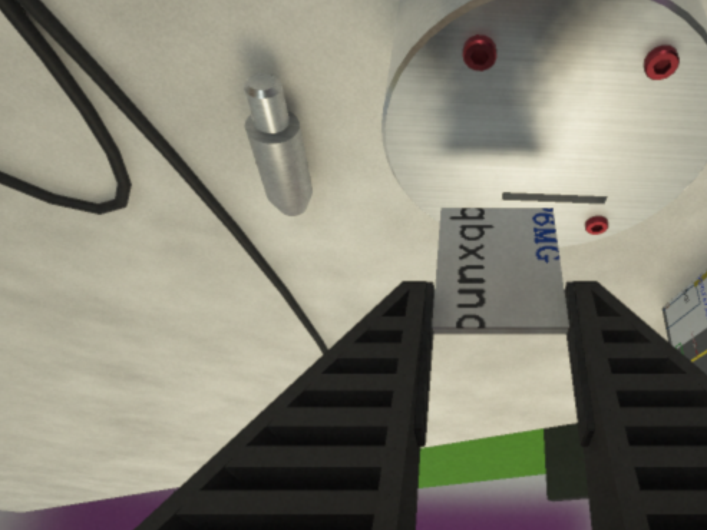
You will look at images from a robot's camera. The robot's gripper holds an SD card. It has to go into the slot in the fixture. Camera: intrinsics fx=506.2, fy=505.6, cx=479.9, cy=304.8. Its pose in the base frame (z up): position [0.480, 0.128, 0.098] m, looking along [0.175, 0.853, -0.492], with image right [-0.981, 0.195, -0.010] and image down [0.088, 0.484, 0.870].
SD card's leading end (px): [496, 210]
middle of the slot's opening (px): [554, 198]
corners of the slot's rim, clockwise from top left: [502, 191], [607, 196], [604, 204], [501, 200]
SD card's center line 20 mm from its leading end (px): [498, 280]
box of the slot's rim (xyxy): [501, 191, 607, 204]
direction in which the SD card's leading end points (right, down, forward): [0.00, -0.78, 0.62]
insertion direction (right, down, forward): [0.01, -0.87, 0.49]
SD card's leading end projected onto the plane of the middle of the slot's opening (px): [496, 178]
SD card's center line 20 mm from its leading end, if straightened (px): [497, 290]
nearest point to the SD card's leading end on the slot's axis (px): [556, 229]
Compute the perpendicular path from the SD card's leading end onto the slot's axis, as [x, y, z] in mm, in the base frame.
[-12.2, 8.9, 0.0]
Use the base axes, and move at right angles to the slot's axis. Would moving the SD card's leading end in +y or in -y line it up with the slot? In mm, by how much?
+y, 9 mm
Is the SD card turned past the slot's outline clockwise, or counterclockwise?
counterclockwise
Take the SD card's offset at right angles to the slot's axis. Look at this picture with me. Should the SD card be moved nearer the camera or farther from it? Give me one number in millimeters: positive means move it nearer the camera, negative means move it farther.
-8 mm
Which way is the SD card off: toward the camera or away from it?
Toward the camera, 8 mm.
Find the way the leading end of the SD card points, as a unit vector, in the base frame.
[0.04, 0.15, -0.99]
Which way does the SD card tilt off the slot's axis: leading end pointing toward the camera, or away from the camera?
away
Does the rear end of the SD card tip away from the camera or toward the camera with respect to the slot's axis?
toward
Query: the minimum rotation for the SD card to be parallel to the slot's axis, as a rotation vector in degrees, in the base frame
[-9, 2, 0]
